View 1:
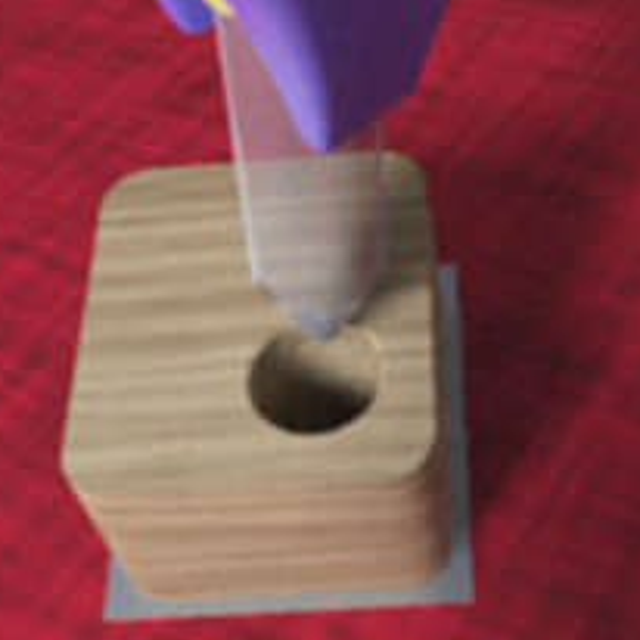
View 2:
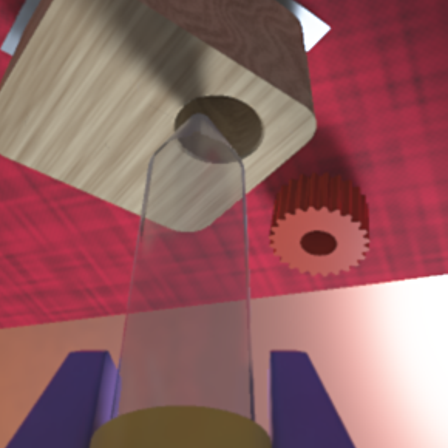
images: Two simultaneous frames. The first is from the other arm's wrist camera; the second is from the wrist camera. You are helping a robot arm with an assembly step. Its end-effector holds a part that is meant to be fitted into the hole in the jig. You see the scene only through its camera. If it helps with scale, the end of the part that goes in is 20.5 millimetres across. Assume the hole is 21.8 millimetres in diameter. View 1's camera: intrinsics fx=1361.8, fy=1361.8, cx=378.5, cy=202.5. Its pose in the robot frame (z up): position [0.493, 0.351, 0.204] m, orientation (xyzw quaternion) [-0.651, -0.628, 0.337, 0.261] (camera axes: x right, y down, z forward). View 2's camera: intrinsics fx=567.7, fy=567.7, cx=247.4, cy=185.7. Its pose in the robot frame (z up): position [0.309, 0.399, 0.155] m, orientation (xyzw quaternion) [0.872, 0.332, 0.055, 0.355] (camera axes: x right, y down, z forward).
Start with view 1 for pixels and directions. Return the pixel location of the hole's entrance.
[315, 373]
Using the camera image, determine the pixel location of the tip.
[324, 329]
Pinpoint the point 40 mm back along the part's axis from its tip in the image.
[309, 160]
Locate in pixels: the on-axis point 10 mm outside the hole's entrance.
[306, 339]
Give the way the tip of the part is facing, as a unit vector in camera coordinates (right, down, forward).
[0.02, 0.67, 0.75]
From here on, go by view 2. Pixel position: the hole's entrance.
[218, 131]
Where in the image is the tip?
[199, 122]
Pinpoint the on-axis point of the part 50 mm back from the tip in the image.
[190, 296]
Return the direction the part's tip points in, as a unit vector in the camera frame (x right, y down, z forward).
[-0.03, -0.68, 0.74]
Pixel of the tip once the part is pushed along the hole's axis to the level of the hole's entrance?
[199, 114]
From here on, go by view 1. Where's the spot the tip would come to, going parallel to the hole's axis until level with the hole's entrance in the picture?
[326, 338]
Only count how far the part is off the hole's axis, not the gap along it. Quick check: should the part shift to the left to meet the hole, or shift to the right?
It should shift to the left.
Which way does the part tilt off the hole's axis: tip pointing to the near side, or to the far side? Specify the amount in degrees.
near side, 1°
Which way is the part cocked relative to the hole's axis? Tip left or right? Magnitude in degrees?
left, 6°
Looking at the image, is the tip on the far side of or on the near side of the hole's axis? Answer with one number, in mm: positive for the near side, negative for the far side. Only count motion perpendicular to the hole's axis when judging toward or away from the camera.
-6.0
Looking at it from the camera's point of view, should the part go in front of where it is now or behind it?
front
